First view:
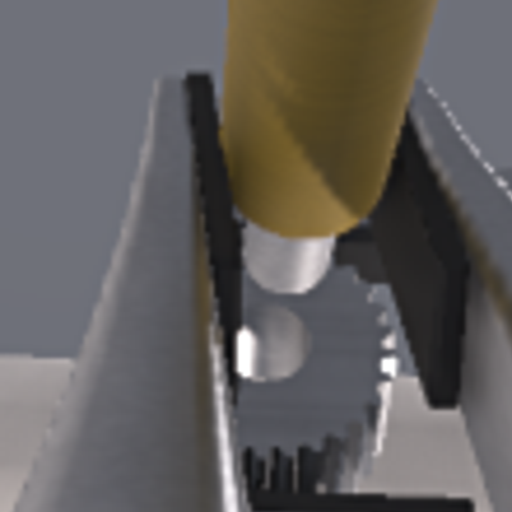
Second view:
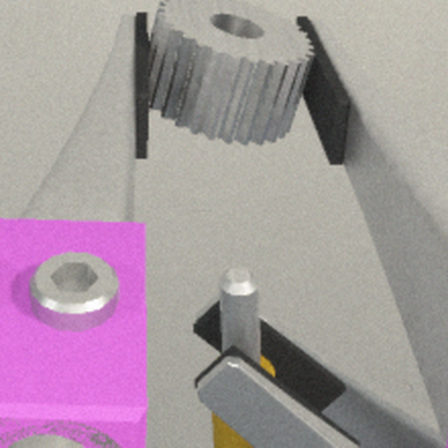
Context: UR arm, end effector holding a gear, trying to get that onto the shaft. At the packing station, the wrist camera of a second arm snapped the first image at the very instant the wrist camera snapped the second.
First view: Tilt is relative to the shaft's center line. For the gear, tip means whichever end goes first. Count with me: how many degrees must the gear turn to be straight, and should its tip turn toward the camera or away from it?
17 degrees, toward the camera.

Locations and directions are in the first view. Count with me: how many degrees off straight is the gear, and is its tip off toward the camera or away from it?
17 degrees, away from the camera.

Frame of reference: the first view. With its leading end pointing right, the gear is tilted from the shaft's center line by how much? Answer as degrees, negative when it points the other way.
-3

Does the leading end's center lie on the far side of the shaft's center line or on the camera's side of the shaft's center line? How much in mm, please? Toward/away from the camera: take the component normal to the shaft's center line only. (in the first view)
Far side, 2 mm

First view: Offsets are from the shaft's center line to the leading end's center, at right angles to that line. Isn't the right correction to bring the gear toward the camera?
Yes

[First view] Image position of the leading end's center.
x=265, y=341

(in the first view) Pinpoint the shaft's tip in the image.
x=284, y=258

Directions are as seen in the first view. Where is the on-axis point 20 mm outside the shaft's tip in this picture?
x=270, y=337

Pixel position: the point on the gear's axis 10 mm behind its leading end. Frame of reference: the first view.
x=260, y=403

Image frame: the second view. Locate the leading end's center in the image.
x=214, y=101

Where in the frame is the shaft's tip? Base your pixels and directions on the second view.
x=238, y=275

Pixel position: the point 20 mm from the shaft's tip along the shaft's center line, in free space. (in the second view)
x=234, y=161

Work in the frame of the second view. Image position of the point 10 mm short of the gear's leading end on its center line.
x=232, y=38

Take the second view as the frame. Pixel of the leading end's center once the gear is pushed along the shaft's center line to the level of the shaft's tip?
x=222, y=275

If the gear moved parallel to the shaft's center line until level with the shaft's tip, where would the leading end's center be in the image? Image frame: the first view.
x=284, y=225
